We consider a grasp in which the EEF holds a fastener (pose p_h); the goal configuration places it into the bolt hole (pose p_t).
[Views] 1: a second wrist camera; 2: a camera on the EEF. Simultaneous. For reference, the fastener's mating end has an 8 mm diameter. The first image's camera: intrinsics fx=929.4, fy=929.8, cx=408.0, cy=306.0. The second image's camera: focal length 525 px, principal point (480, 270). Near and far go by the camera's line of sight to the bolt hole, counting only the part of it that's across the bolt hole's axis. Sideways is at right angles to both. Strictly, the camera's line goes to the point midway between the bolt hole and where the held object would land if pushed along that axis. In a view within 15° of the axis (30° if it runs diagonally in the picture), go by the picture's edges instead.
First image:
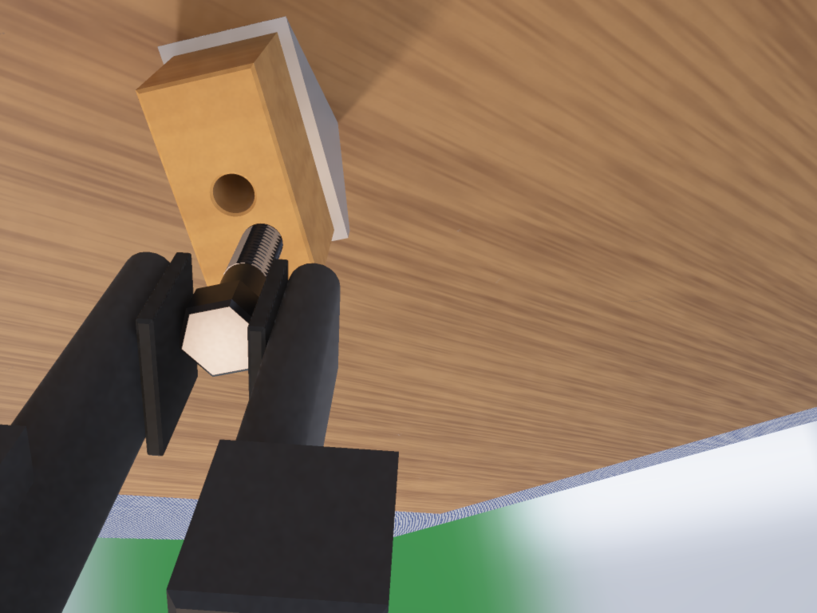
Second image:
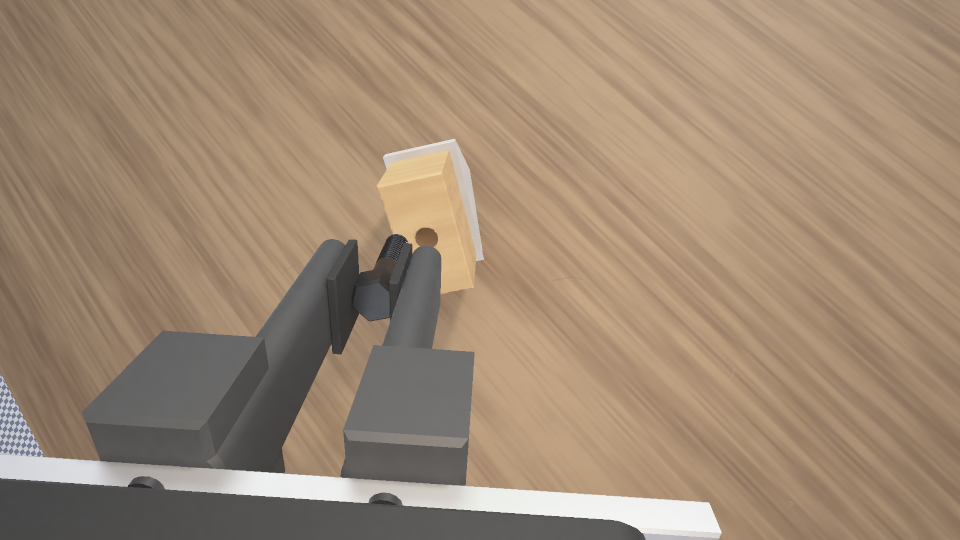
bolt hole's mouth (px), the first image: (233, 194)
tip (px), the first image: (262, 241)
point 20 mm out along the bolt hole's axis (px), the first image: (211, 234)
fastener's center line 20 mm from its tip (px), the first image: (242, 289)
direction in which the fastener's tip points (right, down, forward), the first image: [0.03, -0.47, 0.88]
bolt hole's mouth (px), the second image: (426, 239)
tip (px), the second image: (397, 244)
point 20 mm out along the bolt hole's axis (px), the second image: (419, 264)
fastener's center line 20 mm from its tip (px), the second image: (386, 272)
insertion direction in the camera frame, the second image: [0.03, -0.47, 0.88]
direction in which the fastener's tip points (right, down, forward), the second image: [0.03, -0.47, 0.88]
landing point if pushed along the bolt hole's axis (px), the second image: (403, 228)
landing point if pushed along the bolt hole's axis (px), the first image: (274, 214)
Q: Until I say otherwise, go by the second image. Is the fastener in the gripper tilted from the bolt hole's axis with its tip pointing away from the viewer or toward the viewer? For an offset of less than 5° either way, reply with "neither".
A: neither
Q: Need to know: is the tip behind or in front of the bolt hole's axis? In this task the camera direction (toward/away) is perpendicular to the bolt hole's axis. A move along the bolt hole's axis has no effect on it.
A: in front
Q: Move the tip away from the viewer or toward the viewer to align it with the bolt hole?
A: away
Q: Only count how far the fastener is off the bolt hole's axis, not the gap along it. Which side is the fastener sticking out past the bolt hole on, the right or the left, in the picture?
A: left
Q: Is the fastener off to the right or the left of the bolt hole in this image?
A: The left
